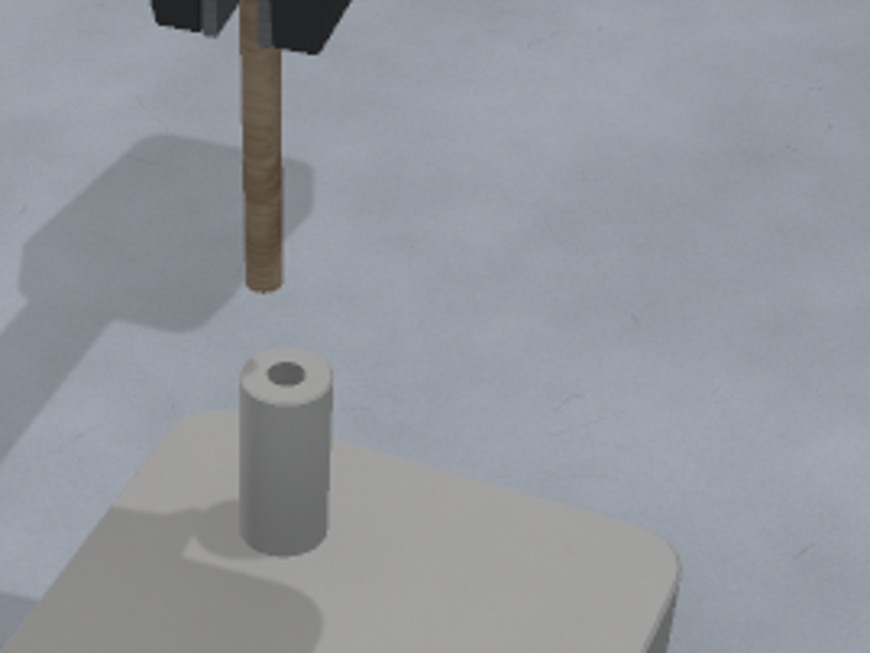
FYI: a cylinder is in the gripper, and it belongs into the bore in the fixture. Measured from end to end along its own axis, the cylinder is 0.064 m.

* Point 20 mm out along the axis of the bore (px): [289, 253]
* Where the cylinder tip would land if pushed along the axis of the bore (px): [263, 364]
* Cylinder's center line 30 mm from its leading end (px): [261, 95]
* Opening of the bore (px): [286, 374]

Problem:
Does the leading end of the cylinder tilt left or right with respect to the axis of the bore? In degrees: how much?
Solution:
Right, 1°
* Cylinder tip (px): [264, 281]
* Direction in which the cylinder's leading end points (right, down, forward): [0.06, 0.68, 0.74]

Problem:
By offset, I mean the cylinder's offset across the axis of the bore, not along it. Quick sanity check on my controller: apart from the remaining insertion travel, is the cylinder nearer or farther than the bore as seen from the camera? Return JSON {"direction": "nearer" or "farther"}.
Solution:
{"direction": "farther"}

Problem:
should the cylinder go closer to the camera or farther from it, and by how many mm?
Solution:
closer to the camera, 2.1 mm
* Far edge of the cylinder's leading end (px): [264, 268]

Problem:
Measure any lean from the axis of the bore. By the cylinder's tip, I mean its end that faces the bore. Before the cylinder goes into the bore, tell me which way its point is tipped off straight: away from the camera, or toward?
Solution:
Away

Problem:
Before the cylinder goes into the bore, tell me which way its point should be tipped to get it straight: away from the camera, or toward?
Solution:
Toward
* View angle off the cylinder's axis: 49°
